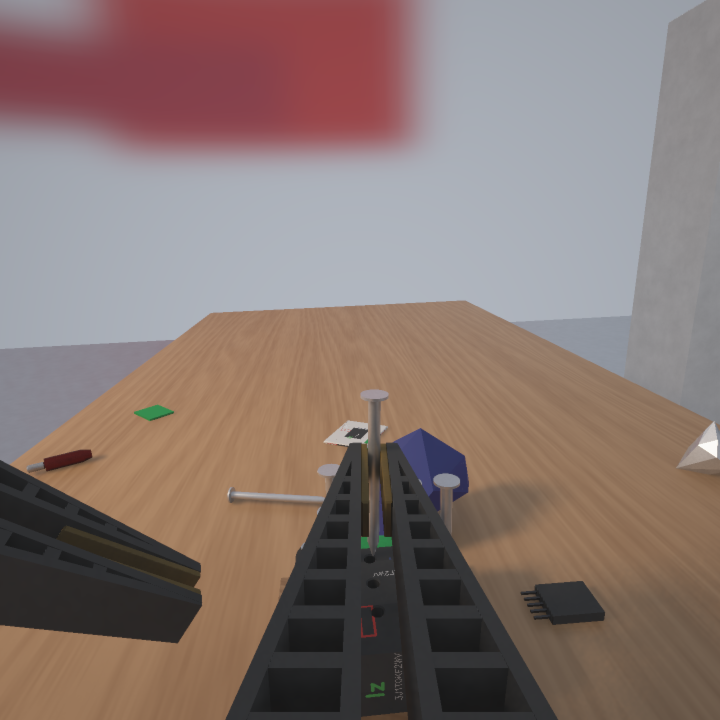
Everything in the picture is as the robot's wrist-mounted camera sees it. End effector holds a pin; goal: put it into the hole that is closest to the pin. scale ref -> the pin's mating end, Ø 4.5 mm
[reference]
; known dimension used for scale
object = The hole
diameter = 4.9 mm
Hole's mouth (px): x=373, y=583
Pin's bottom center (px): x=373, y=555
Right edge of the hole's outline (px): x=379, y=582
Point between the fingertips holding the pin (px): x=373, y=457
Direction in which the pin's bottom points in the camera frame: [0.00, 0.96, 0.28]
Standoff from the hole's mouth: 13.5 mm
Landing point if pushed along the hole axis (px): x=374, y=584
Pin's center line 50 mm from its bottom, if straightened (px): x=368, y=435
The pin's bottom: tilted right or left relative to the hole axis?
Left
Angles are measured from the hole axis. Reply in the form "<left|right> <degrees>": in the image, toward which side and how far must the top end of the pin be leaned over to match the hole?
left 2
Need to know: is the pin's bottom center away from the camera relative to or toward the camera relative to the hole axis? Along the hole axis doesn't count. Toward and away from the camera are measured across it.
Toward
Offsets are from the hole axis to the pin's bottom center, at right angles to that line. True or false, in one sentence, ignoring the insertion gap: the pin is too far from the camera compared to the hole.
False, it is not too far from the camera.
